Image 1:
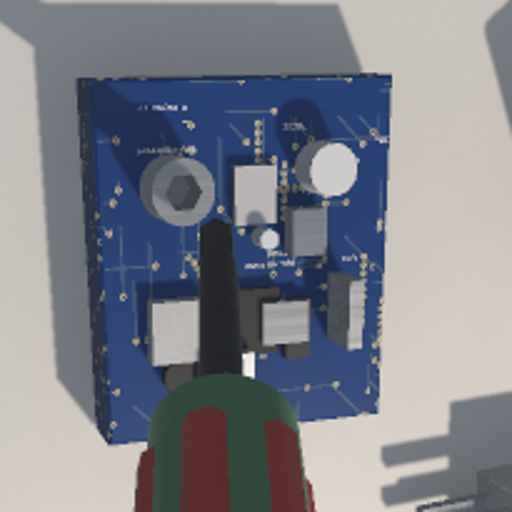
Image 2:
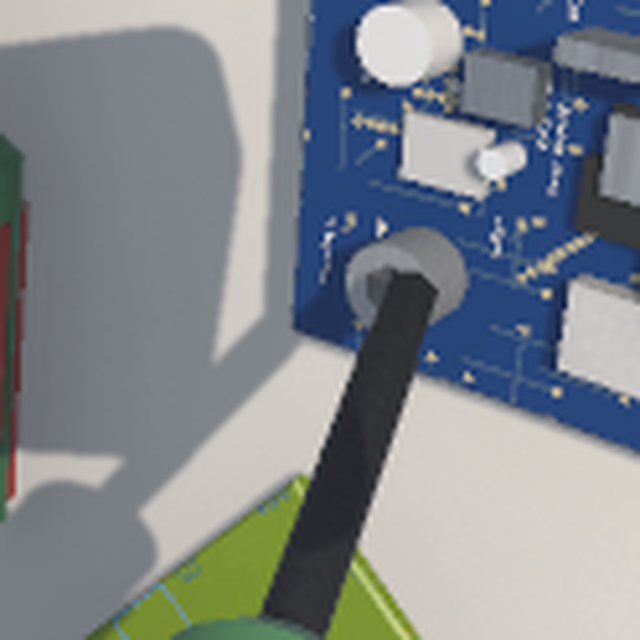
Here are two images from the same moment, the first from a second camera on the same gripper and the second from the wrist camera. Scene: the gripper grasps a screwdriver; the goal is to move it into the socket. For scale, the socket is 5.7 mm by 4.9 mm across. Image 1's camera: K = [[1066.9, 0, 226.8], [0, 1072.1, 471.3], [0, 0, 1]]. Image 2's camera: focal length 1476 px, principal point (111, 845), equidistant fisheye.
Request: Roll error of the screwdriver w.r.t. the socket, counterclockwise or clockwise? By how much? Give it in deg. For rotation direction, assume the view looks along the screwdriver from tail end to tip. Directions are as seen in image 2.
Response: Clockwise, 20 degrees
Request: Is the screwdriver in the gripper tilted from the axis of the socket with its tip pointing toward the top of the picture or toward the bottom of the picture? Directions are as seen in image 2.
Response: Up
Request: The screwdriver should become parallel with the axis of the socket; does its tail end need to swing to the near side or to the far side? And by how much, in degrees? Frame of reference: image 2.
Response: Far side, 3 degrees
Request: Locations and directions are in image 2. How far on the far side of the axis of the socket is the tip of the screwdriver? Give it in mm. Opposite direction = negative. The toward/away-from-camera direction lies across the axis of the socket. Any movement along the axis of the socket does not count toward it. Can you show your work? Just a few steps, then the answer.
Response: Image 2: tip at (412, 289), socket at (388, 291)
Image 1: tip at (216, 233), socket at (183, 192)
Let g be the gap along the axis, d the offset away from image 2's camera, and s the offset downward in image 2
s ≈ 0.9 mm
In image 2 it looks -2.0 mm out along the axis: 0.57 g + 0.82 d = -2.0
In image 1 it looks 6.2 mm out along the axis: 0.3 g - 0.83 d - 0.47 s = 6.2
Solving: g = 5.2 mm, d = -6.1 mm
=> -6.1
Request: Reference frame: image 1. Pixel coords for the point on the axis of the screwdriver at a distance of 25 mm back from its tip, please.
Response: (219, 322)
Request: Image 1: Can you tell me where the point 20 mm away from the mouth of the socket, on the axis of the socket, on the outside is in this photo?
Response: (227, 208)
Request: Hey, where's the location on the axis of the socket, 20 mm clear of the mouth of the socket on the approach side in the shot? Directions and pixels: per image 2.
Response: (274, 351)
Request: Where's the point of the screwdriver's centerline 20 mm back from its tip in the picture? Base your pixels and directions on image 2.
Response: (363, 429)
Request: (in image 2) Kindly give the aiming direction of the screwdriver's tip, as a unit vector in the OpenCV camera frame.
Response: [0.34, -0.82, 0.46]
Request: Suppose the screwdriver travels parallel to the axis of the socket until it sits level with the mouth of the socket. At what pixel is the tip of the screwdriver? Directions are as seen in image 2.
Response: (439, 275)
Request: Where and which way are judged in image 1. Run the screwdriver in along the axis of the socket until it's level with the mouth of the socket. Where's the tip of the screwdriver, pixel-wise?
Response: (205, 228)
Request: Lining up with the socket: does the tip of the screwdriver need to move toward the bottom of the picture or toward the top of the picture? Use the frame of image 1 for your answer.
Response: Up
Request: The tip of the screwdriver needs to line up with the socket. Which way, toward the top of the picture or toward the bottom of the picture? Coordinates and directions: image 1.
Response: Up
